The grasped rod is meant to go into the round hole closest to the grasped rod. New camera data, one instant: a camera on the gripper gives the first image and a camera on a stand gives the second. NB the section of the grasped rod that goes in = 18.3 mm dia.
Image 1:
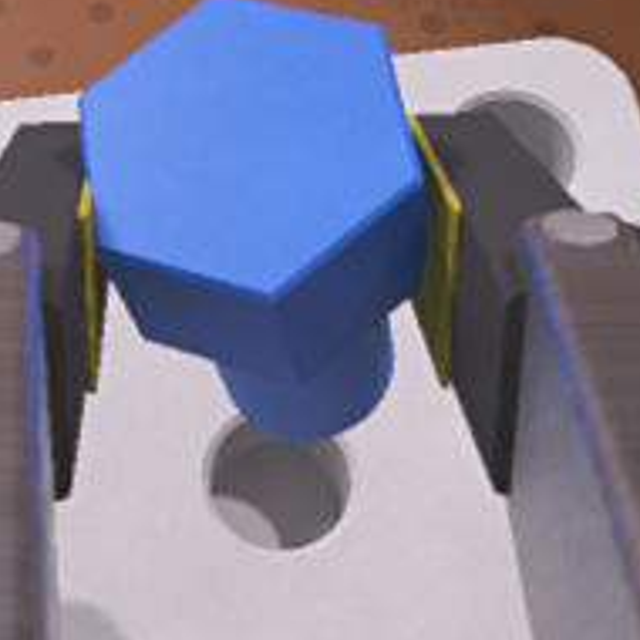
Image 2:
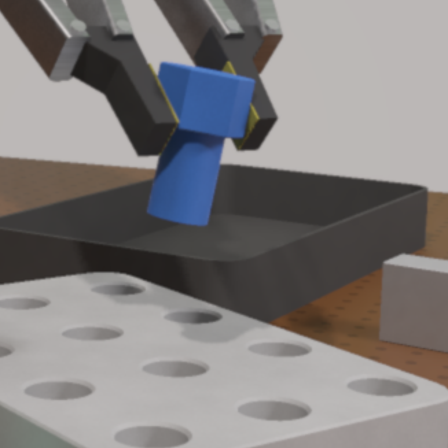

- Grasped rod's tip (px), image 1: (306, 358)
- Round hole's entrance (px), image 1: (280, 478)
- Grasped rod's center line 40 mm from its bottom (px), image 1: (250, 166)
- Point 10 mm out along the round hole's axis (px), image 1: (284, 457)
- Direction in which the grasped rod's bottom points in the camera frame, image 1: [0.23, 0.44, 0.87]
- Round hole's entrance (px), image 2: (174, 366)
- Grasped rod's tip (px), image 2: (177, 217)
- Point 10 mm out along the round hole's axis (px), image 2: (175, 334)
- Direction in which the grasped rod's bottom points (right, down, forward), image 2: [-0.20, 0.98, 0.10]
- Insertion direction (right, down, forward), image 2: [-0.02, 0.99, 0.14]
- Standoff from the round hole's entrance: 46 mm
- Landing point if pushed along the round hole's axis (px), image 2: (172, 366)
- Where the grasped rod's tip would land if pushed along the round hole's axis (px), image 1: (284, 477)

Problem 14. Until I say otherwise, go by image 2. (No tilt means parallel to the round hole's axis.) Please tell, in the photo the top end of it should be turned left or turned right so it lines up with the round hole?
left

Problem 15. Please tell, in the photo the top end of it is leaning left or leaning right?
right

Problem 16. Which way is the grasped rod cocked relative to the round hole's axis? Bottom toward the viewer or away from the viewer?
Toward

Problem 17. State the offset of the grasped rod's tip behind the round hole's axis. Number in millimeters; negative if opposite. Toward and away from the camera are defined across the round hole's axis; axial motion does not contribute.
0
